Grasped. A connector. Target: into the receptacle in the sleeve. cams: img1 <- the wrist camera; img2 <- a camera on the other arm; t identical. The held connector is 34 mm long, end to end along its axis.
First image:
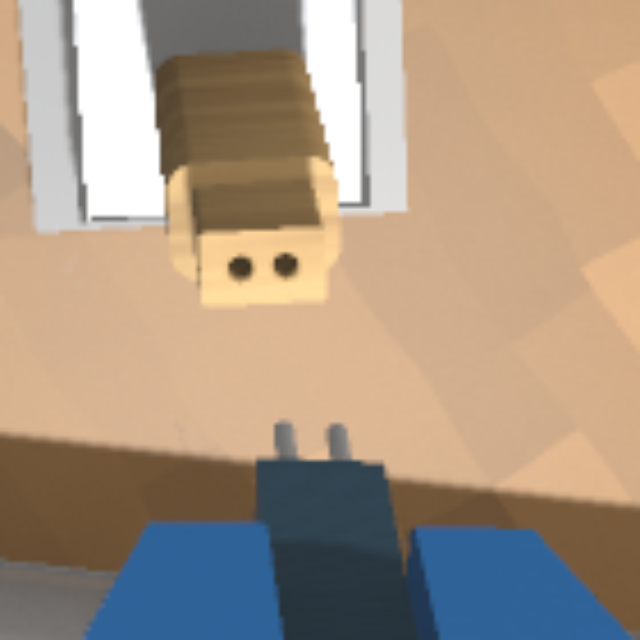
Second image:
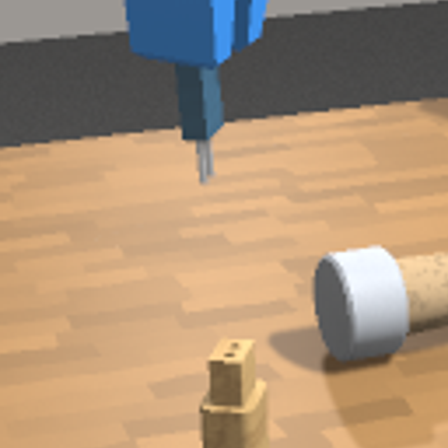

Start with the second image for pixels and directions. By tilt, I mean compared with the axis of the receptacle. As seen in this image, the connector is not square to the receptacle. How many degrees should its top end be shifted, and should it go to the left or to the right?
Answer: 2 degrees, to the right
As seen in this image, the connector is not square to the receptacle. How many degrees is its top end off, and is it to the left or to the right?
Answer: 2 degrees, to the left
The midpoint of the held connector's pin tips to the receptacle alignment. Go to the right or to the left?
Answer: right
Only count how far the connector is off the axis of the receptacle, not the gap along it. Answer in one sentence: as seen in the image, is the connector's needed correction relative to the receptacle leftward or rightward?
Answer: Its needed correction is rightward.
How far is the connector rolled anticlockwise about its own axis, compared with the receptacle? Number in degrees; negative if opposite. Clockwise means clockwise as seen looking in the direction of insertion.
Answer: -5
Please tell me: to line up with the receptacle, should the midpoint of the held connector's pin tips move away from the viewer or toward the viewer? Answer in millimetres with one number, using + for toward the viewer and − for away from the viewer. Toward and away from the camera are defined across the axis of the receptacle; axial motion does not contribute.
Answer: 1.5
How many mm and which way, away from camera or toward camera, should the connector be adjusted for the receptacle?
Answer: 1.5 mm toward the camera.
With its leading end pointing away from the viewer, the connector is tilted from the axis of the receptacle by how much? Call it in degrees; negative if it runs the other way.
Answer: 1
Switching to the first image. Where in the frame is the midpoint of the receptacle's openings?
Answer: (262,267)
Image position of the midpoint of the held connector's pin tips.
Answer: (310,431)
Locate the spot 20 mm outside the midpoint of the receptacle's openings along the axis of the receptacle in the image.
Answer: (285,390)
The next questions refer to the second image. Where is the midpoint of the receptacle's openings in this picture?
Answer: (231,350)
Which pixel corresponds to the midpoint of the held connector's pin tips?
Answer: (207,179)
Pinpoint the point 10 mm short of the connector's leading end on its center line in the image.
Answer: (202,122)
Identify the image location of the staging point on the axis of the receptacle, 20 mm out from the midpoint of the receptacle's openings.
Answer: (226,245)
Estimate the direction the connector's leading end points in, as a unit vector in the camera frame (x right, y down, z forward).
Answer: [0.07, 0.88, 0.48]
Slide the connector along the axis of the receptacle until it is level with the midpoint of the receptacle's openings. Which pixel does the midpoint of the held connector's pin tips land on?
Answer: (216,347)
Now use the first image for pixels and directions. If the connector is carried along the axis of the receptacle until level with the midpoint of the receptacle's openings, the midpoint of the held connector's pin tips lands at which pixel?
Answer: (270,230)
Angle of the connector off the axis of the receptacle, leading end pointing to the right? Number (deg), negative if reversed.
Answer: 1
